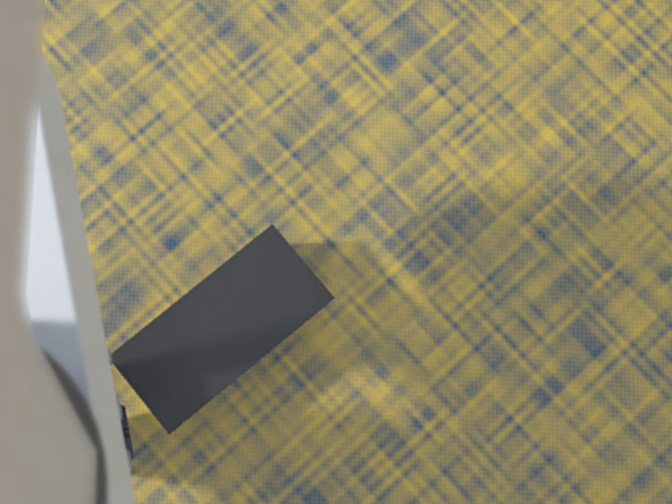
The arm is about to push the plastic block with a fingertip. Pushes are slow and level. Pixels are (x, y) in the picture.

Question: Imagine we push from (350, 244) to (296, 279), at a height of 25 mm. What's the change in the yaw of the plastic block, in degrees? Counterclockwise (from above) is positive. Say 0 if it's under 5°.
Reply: 0
